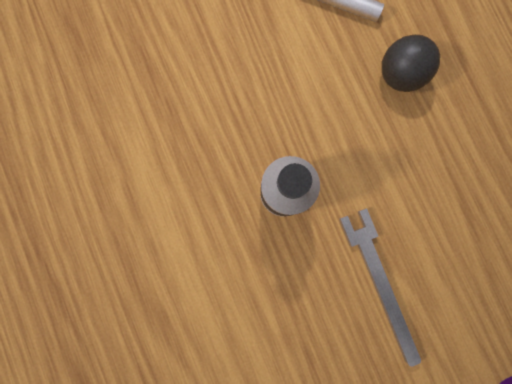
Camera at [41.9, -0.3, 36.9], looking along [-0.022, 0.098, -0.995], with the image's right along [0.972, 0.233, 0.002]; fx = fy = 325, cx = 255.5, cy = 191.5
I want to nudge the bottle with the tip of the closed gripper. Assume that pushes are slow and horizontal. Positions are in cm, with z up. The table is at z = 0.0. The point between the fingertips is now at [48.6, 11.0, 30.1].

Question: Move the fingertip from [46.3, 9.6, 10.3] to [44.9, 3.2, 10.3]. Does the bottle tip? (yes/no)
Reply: yes

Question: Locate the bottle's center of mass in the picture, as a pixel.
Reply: [287, 188]
